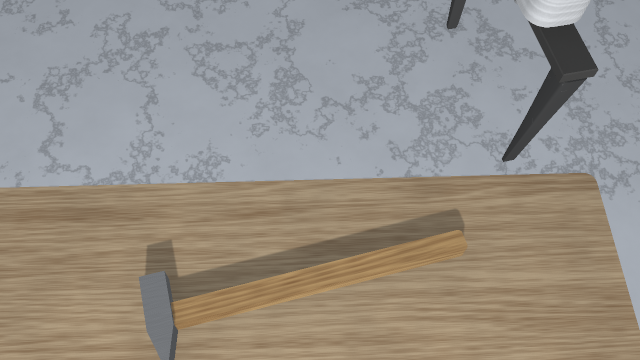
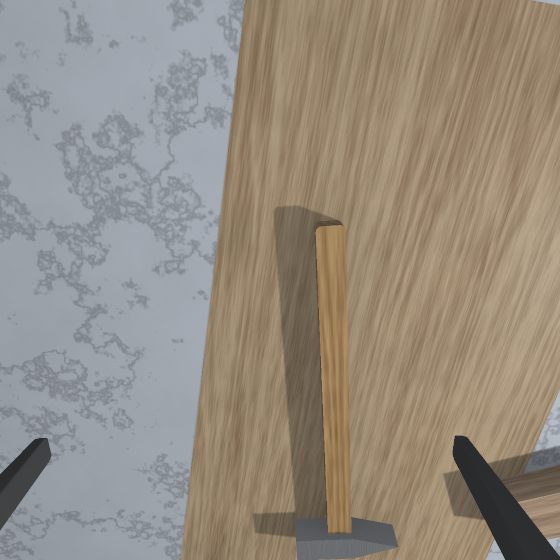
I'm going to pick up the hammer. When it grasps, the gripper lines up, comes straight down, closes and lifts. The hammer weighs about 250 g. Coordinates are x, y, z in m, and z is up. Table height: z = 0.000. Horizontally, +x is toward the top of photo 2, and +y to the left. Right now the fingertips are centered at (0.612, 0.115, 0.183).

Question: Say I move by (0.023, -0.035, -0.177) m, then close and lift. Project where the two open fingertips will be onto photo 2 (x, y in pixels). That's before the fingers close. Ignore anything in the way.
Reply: (246, 220) and (410, 217)

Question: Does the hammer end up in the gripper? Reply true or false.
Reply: false

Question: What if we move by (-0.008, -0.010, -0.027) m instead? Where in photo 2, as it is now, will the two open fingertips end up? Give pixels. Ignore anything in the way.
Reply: (129, 407) and (450, 405)

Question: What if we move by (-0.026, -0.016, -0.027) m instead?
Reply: (154, 455) and (463, 454)

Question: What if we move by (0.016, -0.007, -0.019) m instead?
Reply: (99, 354) and (460, 350)
